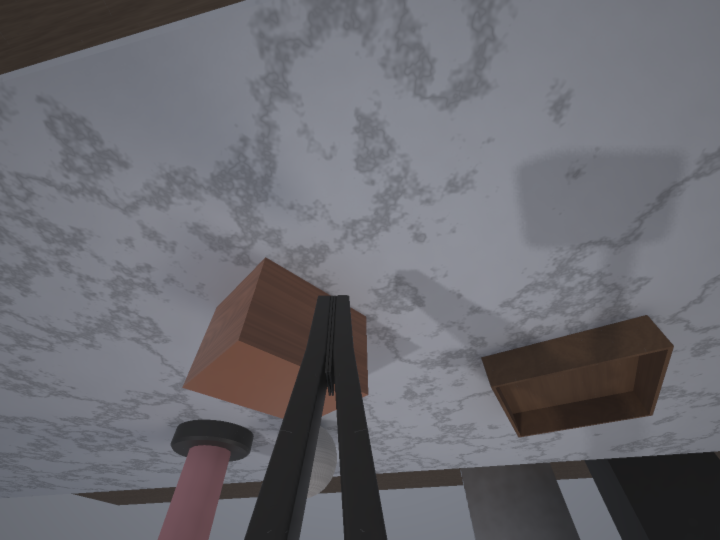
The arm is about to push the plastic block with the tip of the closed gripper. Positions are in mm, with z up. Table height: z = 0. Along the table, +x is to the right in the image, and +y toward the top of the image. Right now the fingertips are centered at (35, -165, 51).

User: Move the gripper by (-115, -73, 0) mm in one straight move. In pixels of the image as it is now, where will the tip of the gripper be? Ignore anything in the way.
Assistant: (148, 388)

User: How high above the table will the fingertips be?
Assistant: 51 mm

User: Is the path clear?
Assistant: No

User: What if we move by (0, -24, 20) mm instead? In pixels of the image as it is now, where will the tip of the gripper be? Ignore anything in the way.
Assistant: (335, 379)

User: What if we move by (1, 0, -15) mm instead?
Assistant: (339, 284)
